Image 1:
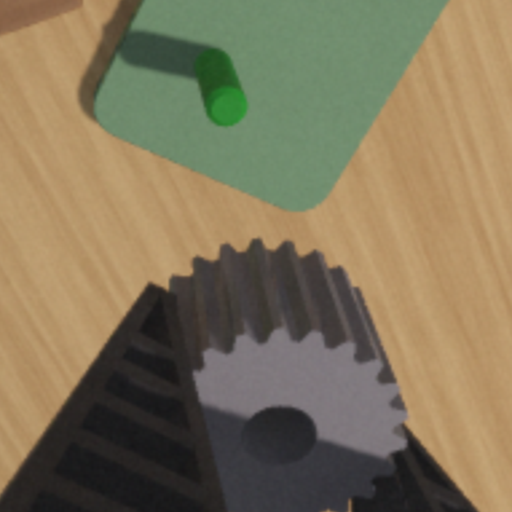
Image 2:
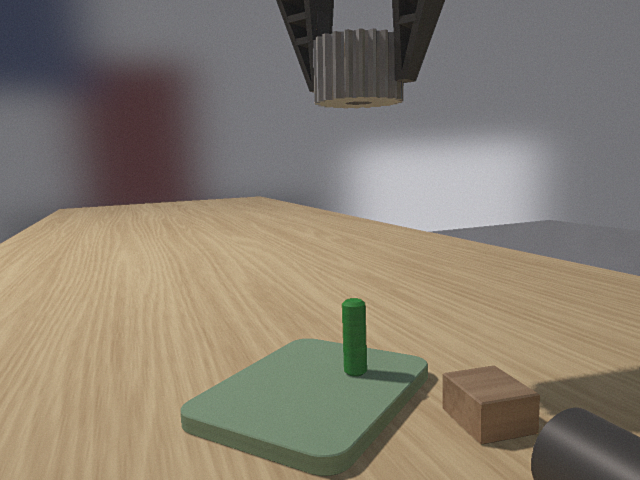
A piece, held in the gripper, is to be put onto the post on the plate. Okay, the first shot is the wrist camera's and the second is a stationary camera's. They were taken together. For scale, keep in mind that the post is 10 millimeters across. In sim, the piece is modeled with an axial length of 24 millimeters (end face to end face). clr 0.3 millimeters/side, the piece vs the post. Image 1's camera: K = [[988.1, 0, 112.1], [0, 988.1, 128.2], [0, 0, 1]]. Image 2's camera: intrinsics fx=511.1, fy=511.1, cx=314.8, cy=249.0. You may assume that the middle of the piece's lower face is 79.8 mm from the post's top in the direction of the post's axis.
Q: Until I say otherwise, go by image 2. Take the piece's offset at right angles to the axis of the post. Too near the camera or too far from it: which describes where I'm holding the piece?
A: Too far from it.
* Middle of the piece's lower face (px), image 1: [257, 334]
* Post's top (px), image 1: [227, 109]
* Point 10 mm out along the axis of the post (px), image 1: [232, 125]
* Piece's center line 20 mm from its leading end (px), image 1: [275, 417]
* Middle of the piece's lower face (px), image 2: [358, 103]
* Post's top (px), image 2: [353, 300]
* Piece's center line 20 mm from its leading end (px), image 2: [358, 51]
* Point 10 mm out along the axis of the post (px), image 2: [352, 276]
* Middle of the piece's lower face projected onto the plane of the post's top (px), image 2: [363, 295]
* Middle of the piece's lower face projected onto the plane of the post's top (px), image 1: [208, 139]
